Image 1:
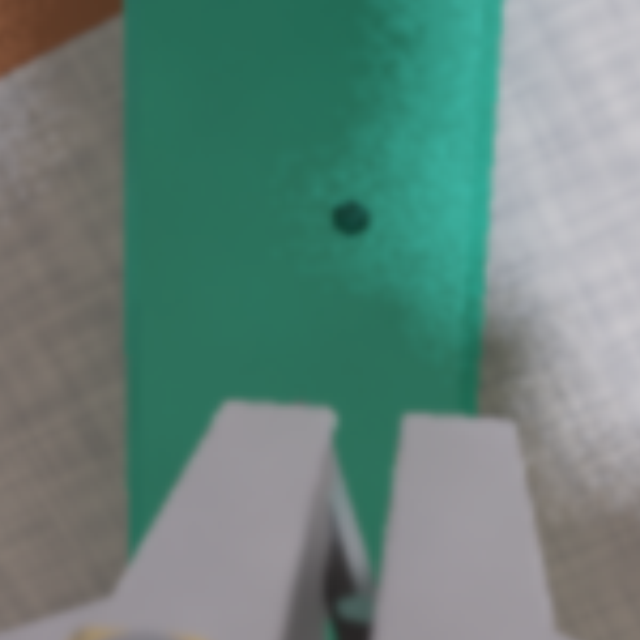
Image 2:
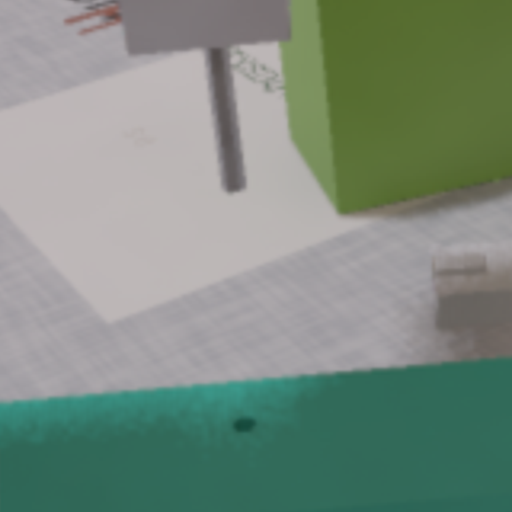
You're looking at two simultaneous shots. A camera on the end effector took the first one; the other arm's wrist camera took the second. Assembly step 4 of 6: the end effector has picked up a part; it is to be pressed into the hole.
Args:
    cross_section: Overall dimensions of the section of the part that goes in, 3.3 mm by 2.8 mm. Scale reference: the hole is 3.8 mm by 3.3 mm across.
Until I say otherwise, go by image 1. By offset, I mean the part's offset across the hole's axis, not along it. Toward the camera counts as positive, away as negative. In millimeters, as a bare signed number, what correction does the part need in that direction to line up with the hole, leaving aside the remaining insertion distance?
3
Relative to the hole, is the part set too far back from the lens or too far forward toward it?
Too far back from the lens, 3 mm.
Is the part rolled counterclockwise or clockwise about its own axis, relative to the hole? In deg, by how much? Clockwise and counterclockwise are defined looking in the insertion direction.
Can't tell exactly from this view: probably between 13° clockwise and 18° counterclockwise. A closer look or another angle would help.
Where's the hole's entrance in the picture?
(350, 218)
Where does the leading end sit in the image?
(301, 418)
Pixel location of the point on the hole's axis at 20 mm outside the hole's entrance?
(329, 291)
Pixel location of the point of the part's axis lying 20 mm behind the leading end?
(337, 546)
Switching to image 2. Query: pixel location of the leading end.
(234, 190)
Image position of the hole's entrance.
(244, 424)
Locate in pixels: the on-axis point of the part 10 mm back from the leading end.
(224, 114)
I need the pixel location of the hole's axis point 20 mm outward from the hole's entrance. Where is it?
(226, 308)
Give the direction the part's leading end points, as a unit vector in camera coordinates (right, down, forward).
[0.10, 0.93, 0.34]
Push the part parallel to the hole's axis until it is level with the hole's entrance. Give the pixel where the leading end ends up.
(267, 423)
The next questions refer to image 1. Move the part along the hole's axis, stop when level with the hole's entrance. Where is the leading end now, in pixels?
(346, 252)
